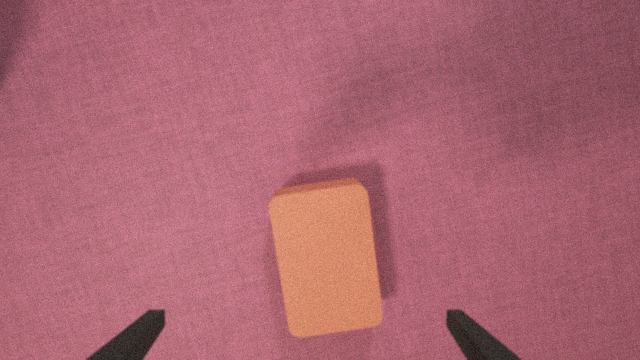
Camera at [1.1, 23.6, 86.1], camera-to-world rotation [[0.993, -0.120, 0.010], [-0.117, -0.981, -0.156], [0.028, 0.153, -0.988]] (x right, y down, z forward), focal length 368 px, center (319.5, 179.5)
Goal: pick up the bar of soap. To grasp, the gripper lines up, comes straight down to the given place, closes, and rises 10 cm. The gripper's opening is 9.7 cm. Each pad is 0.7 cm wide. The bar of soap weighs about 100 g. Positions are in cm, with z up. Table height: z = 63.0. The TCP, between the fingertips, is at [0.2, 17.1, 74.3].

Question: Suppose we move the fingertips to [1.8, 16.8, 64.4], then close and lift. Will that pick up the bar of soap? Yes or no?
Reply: Yes

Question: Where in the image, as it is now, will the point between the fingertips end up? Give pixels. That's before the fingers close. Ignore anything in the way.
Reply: [333, 234]

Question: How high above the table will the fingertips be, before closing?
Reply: 1.4 cm

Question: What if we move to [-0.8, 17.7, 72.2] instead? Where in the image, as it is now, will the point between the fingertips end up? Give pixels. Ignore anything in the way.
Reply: [279, 277]
